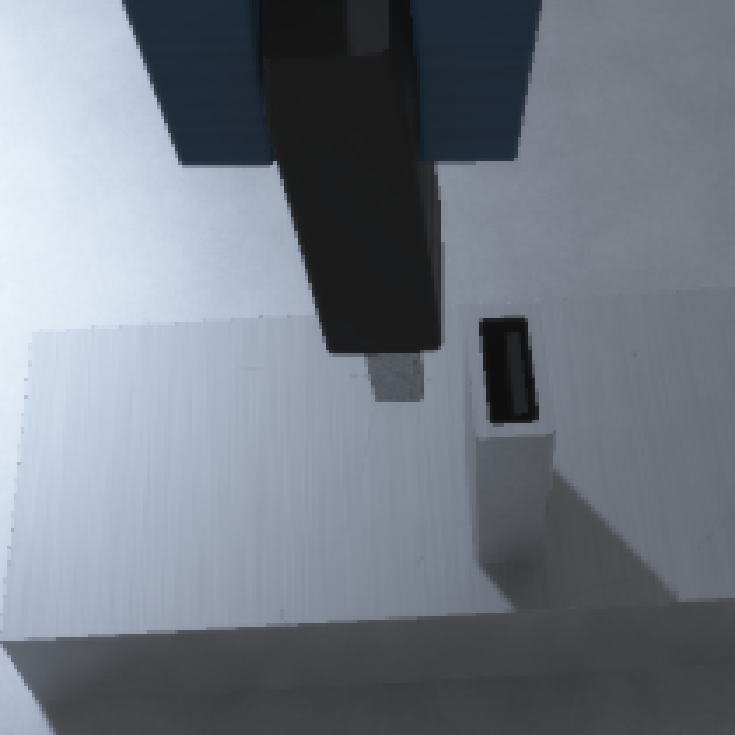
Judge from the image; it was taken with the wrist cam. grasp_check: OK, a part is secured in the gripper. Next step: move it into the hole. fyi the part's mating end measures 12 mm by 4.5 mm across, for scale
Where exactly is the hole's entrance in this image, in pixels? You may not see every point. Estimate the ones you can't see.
(508, 369)

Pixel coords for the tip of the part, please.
(399, 347)

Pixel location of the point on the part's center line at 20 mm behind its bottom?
(375, 228)

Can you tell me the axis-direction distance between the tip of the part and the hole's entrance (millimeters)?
12.6

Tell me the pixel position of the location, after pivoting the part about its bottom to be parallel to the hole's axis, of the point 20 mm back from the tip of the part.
(390, 224)

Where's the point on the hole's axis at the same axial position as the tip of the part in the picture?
(511, 302)

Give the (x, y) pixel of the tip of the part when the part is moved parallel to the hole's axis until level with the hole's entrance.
(403, 412)

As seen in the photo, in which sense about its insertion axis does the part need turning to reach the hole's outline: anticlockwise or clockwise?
anticlockwise

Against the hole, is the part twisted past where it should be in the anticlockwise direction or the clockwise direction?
clockwise

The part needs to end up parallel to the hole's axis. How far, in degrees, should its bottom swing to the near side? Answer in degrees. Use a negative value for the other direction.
1

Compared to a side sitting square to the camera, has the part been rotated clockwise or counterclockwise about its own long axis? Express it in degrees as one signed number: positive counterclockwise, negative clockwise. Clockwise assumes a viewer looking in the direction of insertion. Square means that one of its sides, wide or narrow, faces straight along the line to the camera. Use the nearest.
-10

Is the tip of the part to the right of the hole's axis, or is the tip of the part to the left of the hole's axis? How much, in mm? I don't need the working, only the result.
10.8 mm left

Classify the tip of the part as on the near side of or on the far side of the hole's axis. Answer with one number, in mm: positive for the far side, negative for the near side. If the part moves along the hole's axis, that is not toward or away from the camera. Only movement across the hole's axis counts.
-5.0

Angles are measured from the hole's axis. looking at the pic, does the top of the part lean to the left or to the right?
left

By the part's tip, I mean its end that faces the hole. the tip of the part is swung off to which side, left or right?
right
